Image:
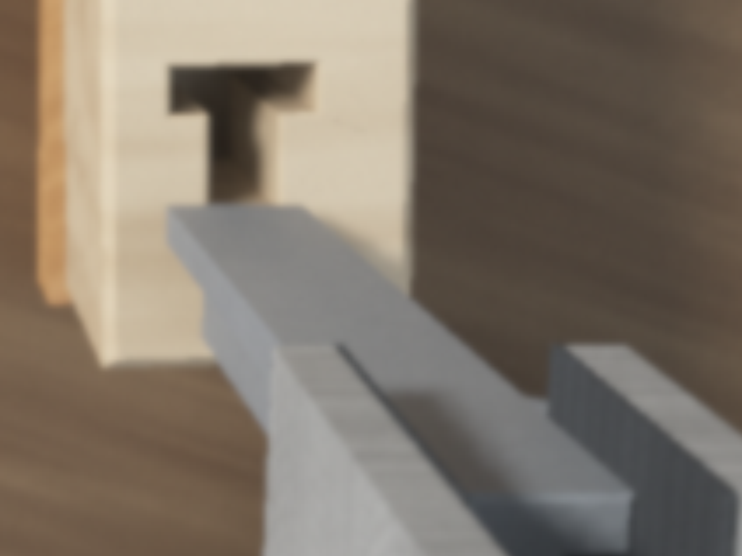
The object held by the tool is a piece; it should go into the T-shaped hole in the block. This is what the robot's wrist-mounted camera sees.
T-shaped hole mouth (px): (243, 138)
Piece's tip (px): (232, 270)
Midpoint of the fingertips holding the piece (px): (439, 488)
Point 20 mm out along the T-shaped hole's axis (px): (295, 186)
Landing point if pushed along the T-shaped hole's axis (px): (228, 266)
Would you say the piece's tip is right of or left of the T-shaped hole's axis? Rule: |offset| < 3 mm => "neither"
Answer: neither
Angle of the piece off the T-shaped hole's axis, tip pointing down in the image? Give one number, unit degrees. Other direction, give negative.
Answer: 1
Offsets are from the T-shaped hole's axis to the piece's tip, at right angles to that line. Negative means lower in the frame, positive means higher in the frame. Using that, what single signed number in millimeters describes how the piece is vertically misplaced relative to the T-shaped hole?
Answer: -12.0 mm
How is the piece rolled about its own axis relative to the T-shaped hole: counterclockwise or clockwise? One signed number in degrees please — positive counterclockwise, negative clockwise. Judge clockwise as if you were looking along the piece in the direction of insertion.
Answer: -2
